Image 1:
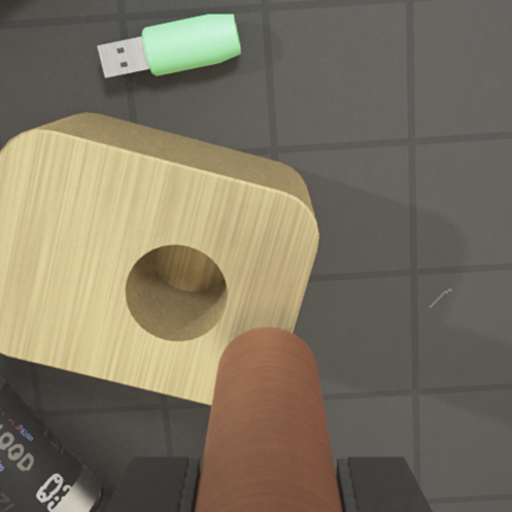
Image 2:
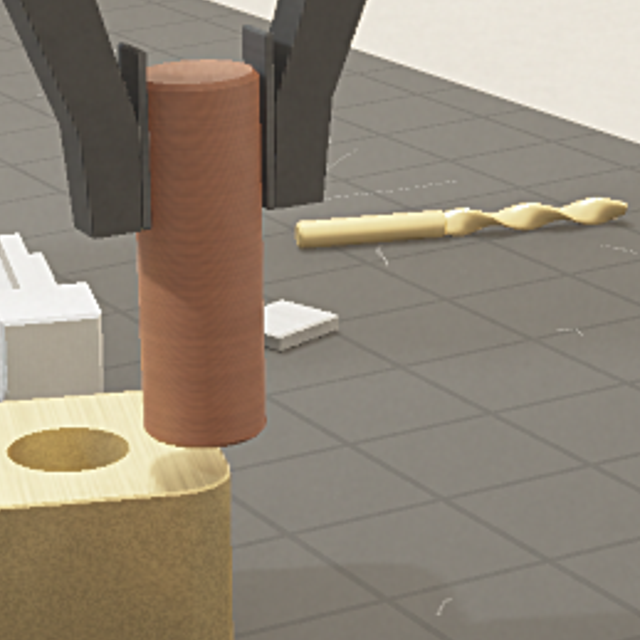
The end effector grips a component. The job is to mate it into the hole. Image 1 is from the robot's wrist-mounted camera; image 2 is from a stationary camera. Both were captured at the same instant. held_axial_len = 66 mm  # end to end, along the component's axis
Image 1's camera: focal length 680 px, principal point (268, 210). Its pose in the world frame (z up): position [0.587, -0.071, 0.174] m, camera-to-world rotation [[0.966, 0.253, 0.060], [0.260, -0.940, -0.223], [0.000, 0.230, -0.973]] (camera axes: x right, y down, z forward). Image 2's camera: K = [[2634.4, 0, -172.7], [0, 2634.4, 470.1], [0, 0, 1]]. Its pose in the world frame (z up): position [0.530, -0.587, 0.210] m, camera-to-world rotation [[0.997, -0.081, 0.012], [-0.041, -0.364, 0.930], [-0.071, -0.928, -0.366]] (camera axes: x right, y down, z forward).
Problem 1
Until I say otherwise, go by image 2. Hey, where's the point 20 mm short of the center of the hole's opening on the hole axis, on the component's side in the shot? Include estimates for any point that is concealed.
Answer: (64, 348)
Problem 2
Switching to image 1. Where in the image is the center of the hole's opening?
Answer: (176, 293)
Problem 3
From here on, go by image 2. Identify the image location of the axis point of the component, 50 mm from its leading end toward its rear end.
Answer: (197, 163)
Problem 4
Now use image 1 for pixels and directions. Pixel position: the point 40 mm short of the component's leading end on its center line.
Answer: (268, 477)
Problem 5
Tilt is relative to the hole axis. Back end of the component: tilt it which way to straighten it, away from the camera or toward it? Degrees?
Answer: Away from the camera, 2°
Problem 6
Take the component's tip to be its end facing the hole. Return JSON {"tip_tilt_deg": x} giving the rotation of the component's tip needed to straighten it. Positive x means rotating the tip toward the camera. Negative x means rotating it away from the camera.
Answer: {"tip_tilt_deg": 2}
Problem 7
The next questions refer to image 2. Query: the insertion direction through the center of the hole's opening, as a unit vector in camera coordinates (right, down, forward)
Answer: [0.07, 0.93, 0.37]
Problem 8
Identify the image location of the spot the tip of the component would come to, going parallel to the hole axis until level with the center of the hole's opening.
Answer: (205, 459)
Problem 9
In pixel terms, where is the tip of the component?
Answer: (204, 430)
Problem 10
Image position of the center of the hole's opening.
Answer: (68, 449)
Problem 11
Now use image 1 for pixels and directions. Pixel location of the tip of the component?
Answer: (267, 372)
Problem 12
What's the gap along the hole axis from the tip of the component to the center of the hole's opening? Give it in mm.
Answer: 5.7 mm
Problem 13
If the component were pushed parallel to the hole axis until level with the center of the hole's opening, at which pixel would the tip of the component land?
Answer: (267, 360)
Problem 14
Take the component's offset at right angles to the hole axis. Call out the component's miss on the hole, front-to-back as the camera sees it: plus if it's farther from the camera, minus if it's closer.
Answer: +12.7 mm
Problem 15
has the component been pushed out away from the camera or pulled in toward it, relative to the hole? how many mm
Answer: pushed out away from the camera, 12.7 mm
